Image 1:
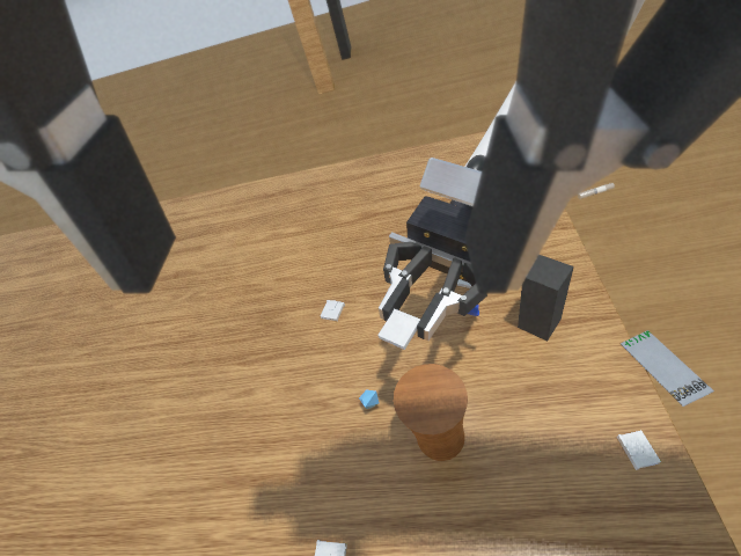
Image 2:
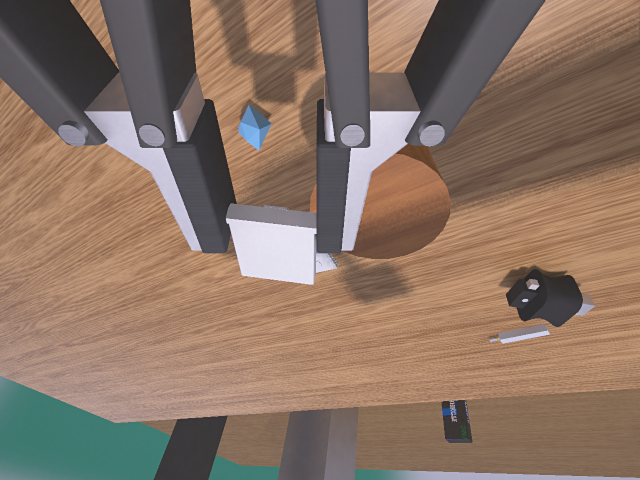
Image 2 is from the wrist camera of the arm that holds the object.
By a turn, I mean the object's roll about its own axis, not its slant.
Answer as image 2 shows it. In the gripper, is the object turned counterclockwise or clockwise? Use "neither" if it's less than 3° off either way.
Clockwise
